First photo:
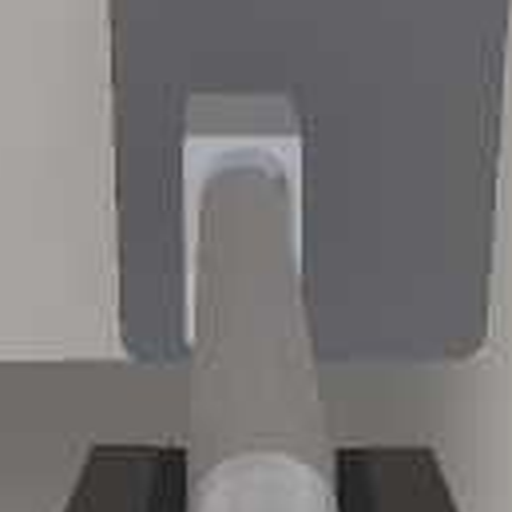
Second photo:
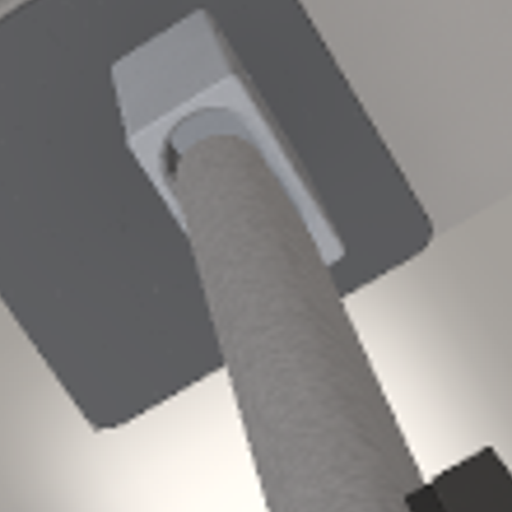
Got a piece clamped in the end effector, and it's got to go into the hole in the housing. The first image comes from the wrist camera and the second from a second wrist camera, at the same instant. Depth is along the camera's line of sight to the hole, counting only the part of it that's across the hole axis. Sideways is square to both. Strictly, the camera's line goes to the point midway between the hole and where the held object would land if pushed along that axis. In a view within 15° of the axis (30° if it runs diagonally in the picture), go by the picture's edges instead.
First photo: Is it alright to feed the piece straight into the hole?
Yes. It's lined up and straight, so guide it straight in.
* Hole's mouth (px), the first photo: (242, 244)
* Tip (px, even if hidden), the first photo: (242, 256)
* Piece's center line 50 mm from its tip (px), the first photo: (249, 375)
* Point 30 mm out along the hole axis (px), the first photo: (245, 304)
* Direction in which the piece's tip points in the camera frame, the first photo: [0.01, -0.44, 0.90]
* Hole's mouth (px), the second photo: (238, 198)
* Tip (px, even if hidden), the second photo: (246, 217)
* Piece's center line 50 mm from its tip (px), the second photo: (309, 386)
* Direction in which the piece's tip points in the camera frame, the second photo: [0.03, -0.41, 0.91]
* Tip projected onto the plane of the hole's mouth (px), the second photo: (239, 198)
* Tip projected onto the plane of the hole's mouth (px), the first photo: (241, 243)
